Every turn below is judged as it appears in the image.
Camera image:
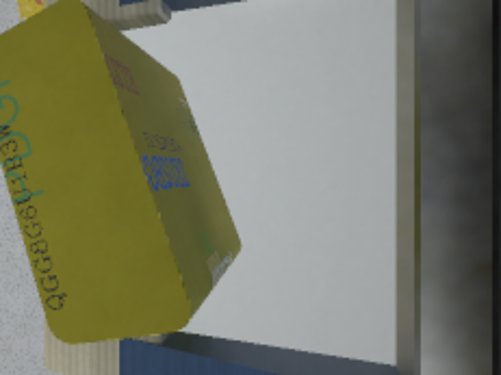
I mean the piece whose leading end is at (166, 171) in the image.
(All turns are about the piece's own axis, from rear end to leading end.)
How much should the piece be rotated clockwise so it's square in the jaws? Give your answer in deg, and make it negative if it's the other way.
18
